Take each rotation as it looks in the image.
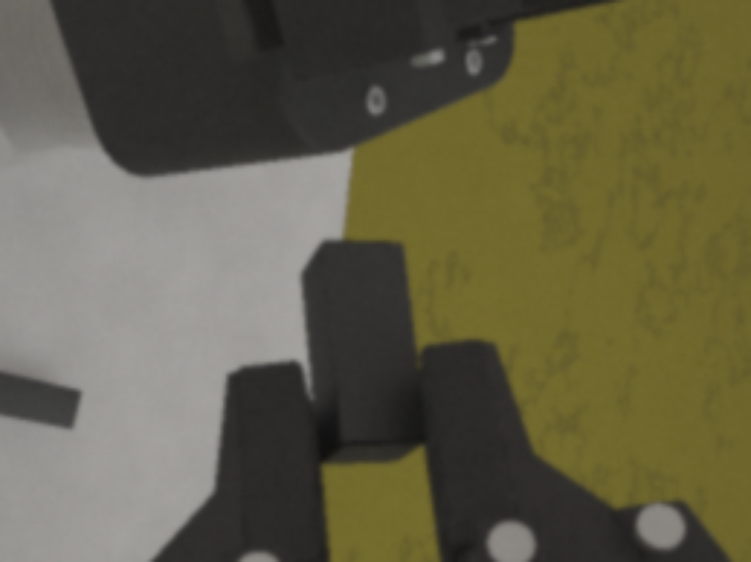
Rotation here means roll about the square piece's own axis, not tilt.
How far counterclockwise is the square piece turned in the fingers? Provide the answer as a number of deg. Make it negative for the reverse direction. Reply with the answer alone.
-20
